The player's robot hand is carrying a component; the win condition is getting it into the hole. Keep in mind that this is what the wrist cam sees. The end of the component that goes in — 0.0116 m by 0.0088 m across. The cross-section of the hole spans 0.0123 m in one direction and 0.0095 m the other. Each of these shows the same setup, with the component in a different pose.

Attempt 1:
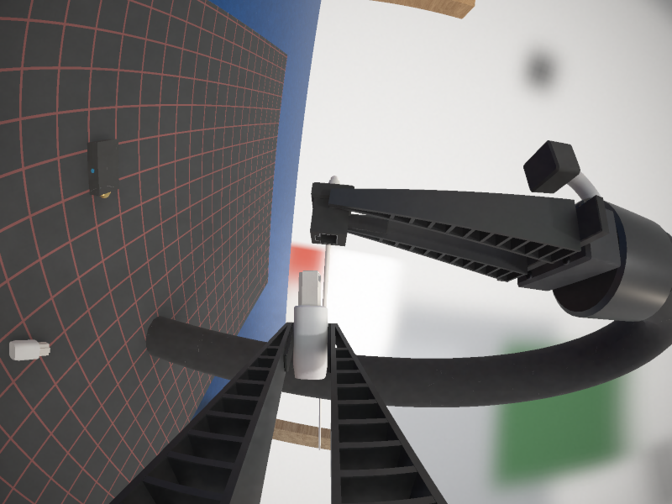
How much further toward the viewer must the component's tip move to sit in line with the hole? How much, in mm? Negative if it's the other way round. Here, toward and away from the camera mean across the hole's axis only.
1.0
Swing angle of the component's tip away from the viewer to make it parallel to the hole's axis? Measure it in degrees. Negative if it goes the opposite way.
2
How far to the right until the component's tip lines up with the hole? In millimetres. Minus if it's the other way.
5.6
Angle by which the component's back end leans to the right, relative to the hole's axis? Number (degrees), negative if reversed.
5
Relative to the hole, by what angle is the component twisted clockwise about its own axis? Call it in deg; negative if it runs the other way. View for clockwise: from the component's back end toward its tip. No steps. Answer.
-5

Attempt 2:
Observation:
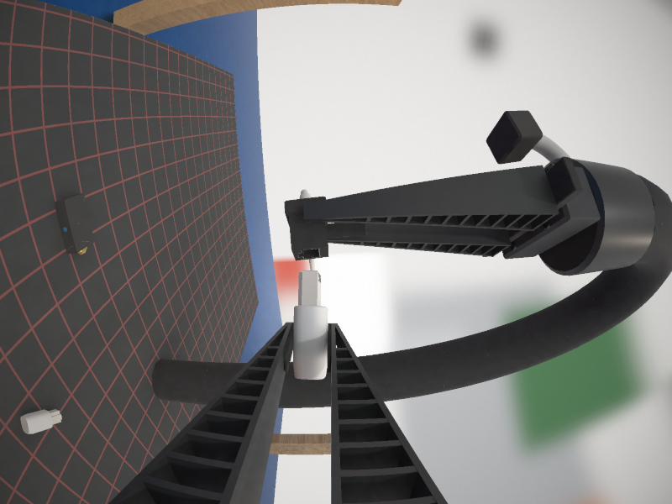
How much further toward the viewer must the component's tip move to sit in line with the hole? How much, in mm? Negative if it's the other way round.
-1.6
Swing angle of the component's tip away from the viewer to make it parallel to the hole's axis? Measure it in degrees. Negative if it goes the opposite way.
4
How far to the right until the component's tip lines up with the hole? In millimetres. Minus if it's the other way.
0.4
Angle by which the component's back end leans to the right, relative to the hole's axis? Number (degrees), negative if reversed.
-7
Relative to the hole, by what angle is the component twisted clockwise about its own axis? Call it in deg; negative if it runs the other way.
-6

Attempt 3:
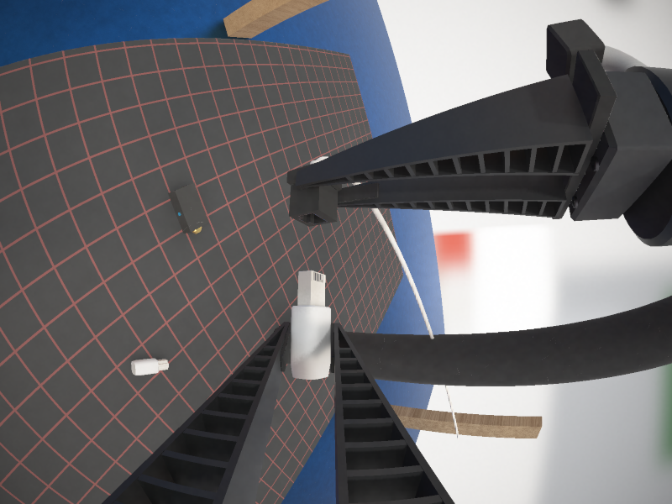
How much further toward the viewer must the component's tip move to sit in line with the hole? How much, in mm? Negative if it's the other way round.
0.1
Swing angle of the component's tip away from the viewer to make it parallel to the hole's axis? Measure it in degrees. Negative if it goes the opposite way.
0
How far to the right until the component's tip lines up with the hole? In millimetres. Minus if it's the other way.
-0.1
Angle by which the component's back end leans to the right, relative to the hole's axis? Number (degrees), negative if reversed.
0
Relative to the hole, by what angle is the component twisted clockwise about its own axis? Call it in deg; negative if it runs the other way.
0

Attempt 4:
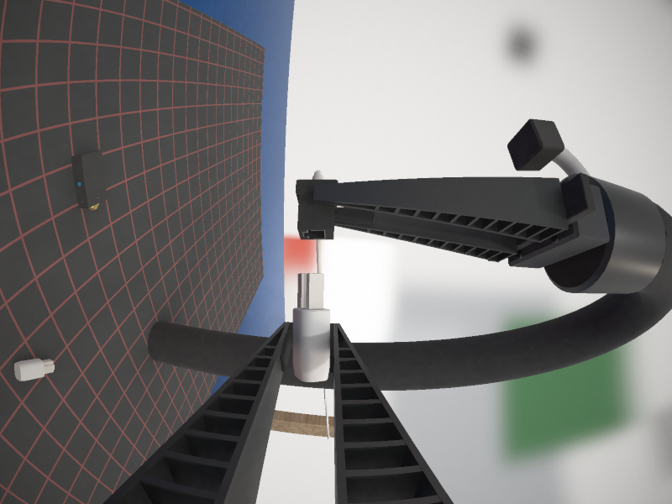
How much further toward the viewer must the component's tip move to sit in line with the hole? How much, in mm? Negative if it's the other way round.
-4.0
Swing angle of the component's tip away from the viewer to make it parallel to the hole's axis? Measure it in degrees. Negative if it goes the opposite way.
7
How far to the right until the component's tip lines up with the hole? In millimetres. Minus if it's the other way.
1.6
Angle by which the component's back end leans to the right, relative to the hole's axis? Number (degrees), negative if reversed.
0
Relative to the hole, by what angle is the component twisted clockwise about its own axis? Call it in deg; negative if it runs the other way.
25

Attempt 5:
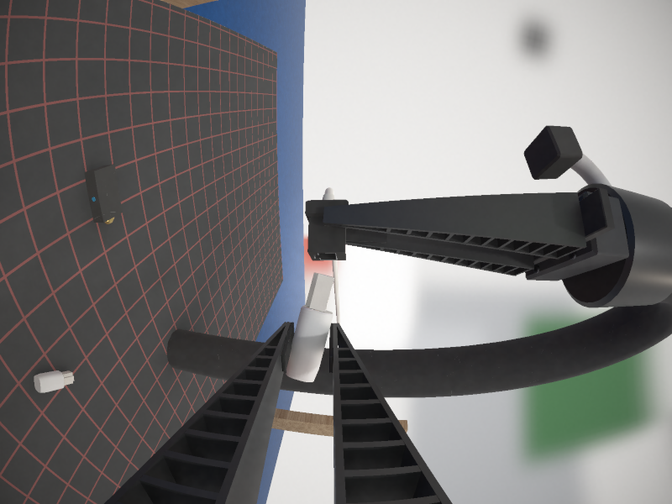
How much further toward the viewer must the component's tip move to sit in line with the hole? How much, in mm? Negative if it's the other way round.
-4.7
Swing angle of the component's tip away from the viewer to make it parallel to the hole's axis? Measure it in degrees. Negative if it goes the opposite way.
8
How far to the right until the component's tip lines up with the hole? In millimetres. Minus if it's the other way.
0.3
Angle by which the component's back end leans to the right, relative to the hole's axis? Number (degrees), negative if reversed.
-14
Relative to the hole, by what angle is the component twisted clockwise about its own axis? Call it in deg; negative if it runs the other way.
4

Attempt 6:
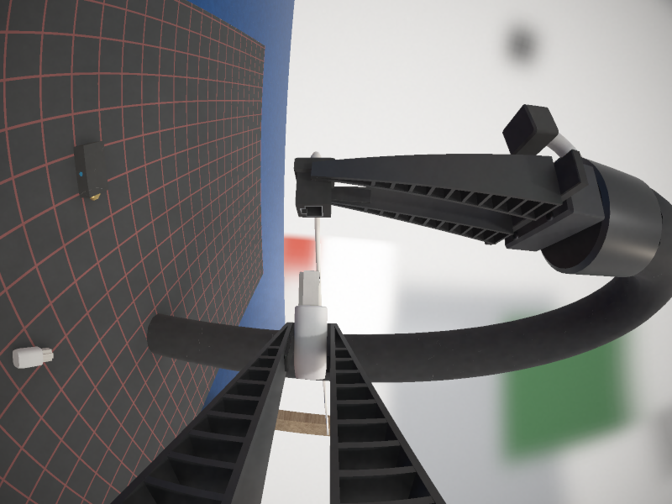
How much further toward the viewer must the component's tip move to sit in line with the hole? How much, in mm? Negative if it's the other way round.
0.0
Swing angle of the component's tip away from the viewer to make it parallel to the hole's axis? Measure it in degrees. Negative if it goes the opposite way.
0
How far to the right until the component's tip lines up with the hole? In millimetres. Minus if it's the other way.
0.0
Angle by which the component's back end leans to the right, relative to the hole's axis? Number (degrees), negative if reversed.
0
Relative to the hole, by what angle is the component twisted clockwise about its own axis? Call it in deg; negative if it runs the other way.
0
